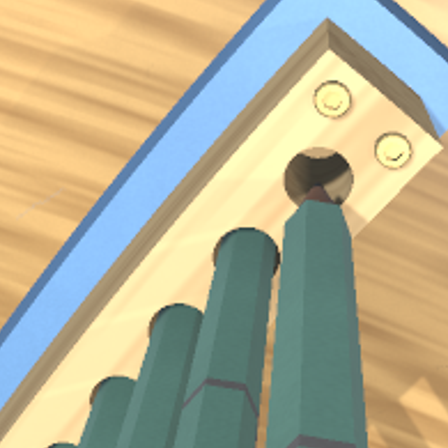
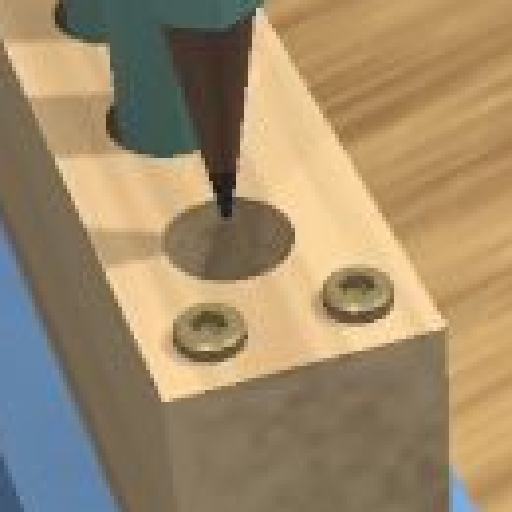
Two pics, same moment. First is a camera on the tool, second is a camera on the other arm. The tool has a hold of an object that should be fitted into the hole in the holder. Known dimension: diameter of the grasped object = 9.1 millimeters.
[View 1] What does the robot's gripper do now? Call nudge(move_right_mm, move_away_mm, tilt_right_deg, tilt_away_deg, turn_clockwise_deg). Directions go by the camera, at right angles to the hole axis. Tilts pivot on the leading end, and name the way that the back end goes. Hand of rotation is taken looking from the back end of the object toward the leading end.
nudge(0.1, -0.1, 0, 0, 0)
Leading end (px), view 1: [317, 185]
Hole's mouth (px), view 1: [318, 180]
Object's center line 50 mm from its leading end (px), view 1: [317, 314]
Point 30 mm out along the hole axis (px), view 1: [318, 244]
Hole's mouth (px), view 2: [229, 238]
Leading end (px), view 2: [226, 214]
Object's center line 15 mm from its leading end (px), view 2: [211, 64]
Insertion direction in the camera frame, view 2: [-0.02, 0.72, 0.70]
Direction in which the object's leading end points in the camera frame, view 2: [-0.02, 0.72, 0.70]
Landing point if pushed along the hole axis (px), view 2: [228, 237]
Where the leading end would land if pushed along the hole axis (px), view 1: [317, 180]
